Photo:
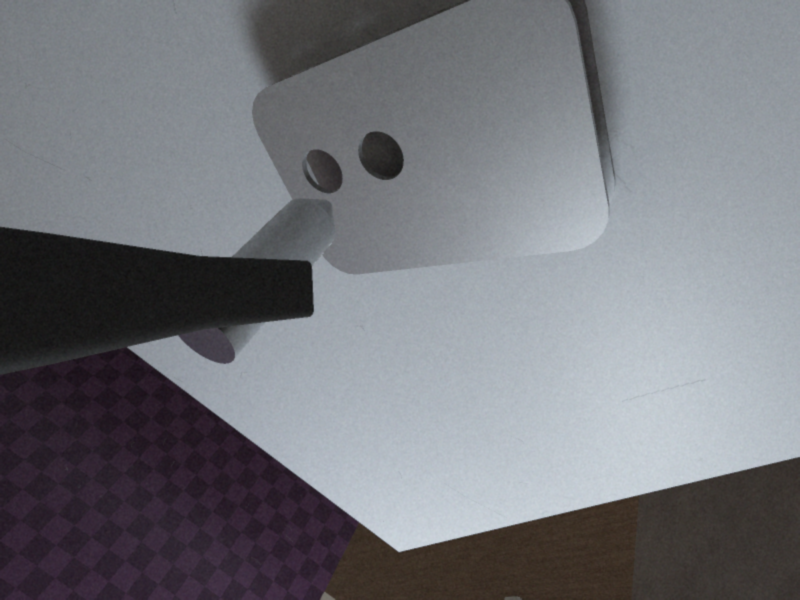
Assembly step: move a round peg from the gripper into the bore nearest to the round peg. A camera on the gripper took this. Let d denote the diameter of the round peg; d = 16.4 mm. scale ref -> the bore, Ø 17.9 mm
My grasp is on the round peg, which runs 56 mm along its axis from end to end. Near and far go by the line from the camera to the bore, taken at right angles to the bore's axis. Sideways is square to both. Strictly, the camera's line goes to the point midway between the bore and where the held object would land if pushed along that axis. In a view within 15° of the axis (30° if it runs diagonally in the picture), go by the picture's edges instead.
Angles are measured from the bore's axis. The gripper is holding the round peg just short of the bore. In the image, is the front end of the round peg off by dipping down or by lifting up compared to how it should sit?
up
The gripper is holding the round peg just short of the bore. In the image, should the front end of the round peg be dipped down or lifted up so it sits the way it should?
down
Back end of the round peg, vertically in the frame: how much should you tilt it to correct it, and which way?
3°, up
